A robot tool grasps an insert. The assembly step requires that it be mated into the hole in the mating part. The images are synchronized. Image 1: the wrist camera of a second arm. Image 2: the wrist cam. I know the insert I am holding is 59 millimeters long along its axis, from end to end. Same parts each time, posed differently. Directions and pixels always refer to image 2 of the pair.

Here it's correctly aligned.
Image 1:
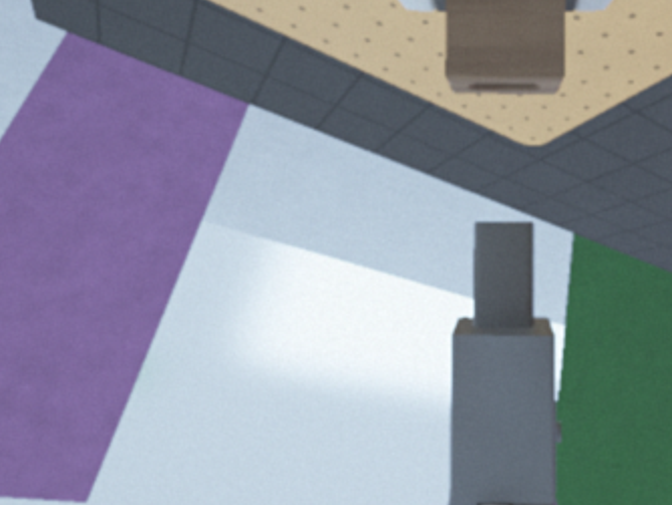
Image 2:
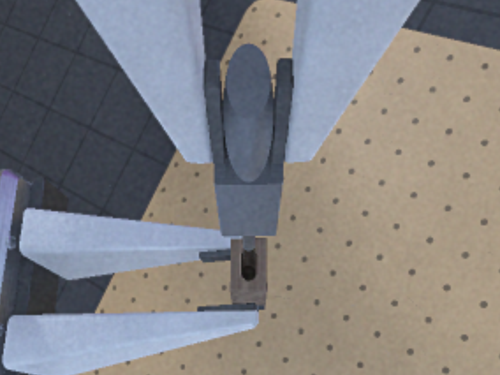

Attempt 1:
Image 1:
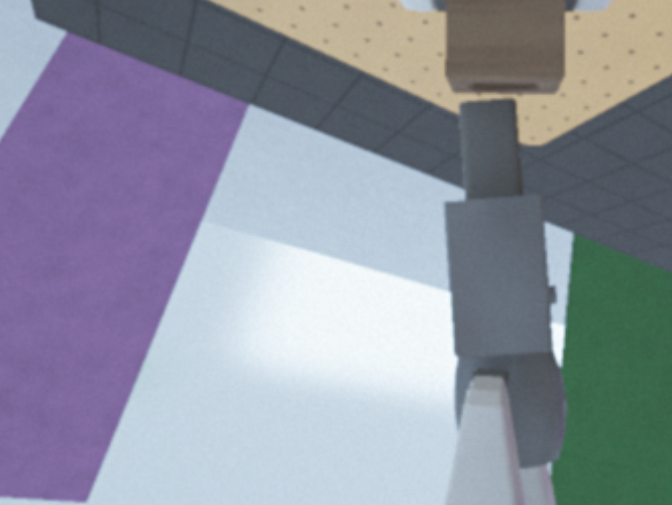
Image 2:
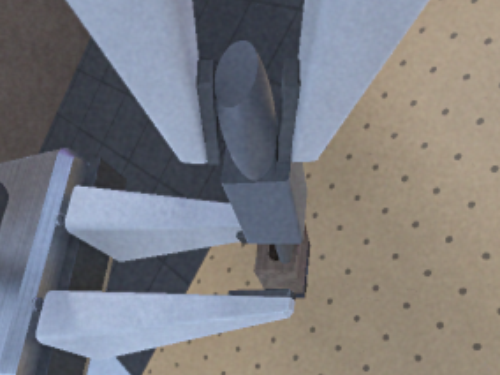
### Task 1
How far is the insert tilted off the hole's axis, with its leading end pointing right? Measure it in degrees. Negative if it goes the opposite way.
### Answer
-2

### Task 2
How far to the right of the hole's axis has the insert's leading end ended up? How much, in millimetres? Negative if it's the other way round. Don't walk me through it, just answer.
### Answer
1.6
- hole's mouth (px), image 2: [278, 241]
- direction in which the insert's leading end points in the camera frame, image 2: [0.24, 0.38, 0.89]

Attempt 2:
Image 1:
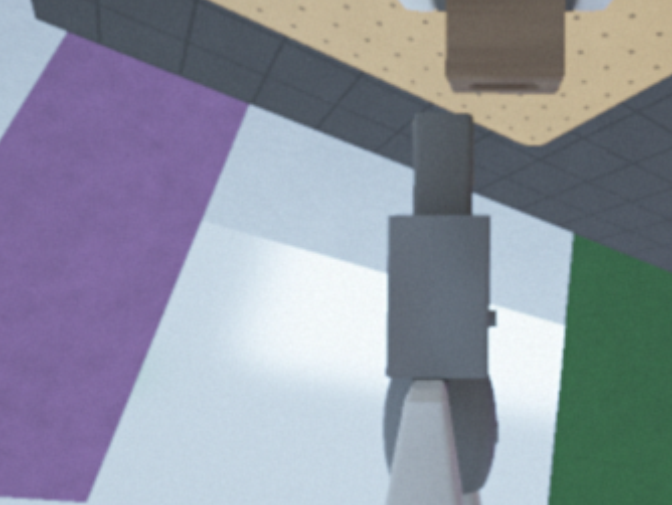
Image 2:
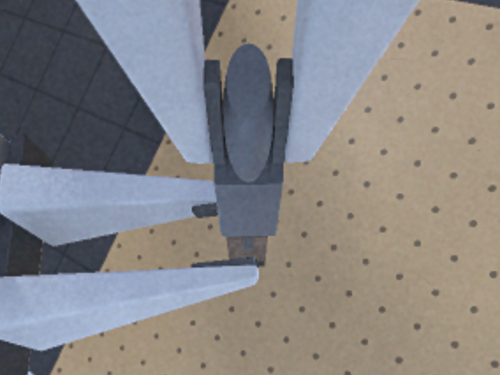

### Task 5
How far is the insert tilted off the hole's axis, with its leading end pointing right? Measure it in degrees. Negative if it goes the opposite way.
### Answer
0

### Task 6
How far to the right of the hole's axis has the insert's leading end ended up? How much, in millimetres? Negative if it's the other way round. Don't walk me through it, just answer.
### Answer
0.6
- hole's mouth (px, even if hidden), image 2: [246, 210]
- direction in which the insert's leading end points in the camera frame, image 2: [0.03, 0.28, 0.96]

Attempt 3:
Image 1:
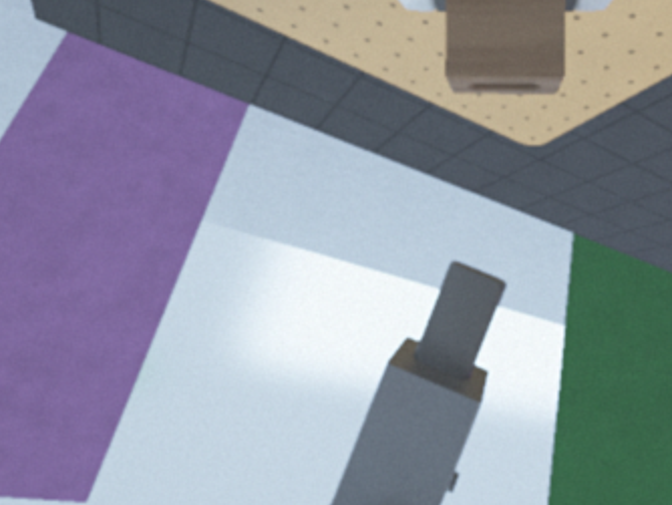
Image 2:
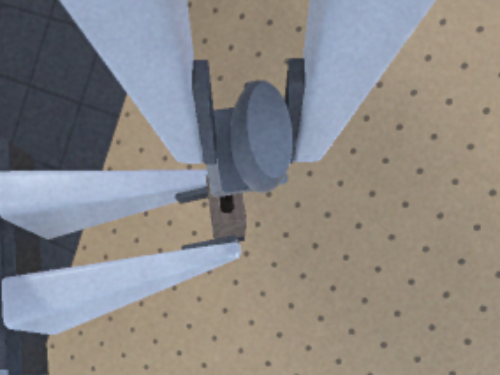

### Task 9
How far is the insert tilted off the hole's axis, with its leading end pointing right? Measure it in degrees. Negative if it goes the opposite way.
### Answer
-7
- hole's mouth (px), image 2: [226, 197]
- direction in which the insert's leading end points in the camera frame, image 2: [-0.14, -0.18, 0.97]
